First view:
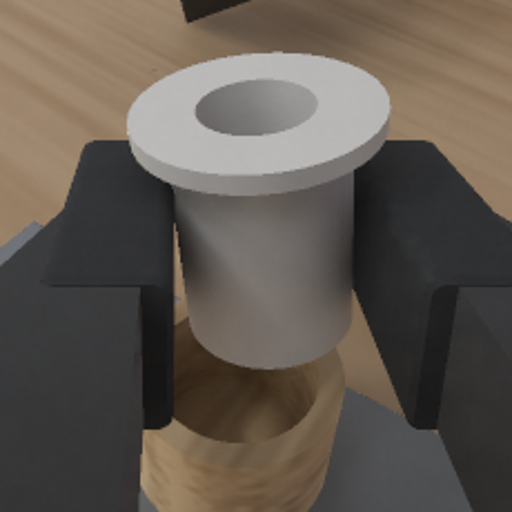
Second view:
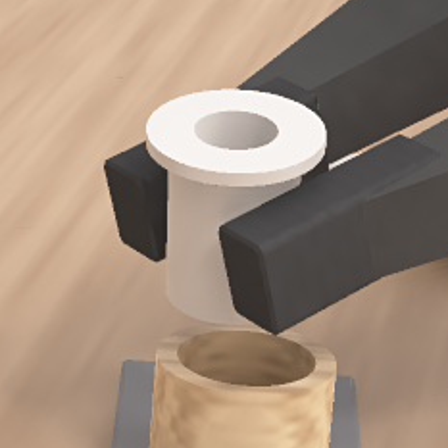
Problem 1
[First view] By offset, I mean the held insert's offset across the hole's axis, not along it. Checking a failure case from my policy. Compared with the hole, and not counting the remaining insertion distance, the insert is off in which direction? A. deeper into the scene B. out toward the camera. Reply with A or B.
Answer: A
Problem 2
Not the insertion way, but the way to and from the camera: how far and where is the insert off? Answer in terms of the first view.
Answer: 1.7 mm too far from the camera
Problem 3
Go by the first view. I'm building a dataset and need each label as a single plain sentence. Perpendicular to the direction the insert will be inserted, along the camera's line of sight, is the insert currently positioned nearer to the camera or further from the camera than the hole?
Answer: It is positioned further from the camera.
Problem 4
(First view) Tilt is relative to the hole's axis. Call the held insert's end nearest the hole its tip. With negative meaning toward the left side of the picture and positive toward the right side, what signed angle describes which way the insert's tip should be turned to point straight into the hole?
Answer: -8°
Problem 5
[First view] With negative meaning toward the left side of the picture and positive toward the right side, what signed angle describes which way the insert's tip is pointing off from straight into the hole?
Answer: +8°
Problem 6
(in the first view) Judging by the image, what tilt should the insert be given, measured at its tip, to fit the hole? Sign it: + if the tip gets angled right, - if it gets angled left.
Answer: -8°
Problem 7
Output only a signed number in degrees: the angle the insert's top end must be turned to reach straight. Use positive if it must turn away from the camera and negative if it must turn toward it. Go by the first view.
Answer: -7
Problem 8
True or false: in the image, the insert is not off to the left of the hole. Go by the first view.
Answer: True
